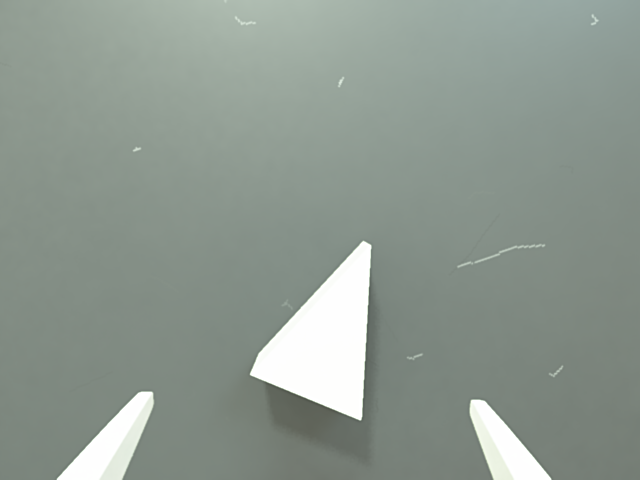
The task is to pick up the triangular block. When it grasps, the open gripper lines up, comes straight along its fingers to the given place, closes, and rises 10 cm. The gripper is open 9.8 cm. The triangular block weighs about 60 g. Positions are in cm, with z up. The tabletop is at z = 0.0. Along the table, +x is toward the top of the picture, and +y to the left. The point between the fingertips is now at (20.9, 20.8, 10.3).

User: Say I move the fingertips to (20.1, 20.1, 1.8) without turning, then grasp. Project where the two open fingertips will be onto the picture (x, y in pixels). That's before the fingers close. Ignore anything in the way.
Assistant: (222, 354) and (432, 359)

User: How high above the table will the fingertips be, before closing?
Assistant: 1.8 cm

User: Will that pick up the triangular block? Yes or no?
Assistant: Yes

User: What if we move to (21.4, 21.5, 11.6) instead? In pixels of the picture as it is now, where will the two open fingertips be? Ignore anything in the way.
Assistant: (115, 395) and (458, 404)

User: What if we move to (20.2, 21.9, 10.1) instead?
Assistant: (119, 418) and (433, 425)

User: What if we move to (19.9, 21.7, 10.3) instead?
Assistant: (124, 428) and (440, 436)

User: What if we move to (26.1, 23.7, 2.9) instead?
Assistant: (136, 225) and (359, 231)

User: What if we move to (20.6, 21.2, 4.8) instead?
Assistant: (184, 359) and (423, 365)

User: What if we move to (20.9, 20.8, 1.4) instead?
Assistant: (209, 334) and (417, 340)

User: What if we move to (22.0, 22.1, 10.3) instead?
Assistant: (108, 362) and (427, 370)

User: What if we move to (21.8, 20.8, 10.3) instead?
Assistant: (152, 369) and (470, 377)
